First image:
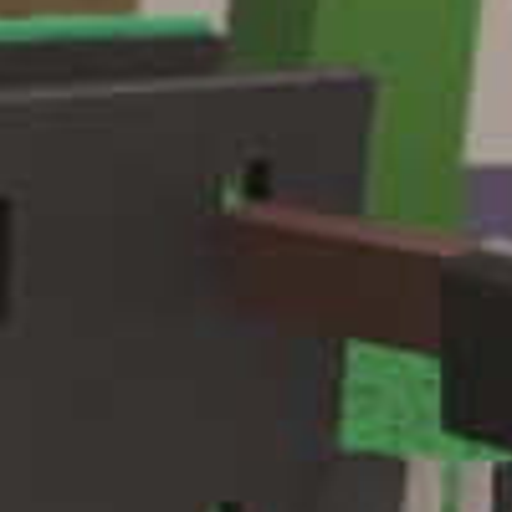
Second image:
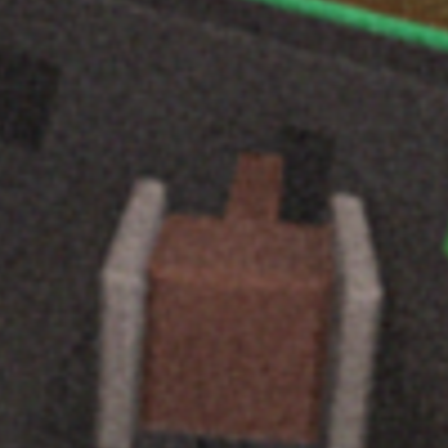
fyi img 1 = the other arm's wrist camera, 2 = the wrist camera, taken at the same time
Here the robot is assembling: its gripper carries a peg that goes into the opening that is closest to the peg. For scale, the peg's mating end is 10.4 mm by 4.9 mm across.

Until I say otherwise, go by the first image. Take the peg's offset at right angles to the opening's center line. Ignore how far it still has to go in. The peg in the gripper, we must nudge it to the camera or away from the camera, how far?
Away from the camera, 3 mm.

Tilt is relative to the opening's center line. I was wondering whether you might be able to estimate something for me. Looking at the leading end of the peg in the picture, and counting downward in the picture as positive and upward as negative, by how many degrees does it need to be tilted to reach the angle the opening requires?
-6°

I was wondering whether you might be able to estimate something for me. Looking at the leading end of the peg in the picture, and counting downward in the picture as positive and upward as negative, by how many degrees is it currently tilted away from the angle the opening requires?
+6°

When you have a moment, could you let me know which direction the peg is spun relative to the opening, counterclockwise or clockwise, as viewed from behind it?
Counterclockwise

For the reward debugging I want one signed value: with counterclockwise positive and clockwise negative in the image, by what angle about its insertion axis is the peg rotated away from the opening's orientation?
10°

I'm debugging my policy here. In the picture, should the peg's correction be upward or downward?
Upward

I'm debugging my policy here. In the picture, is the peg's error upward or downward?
Downward
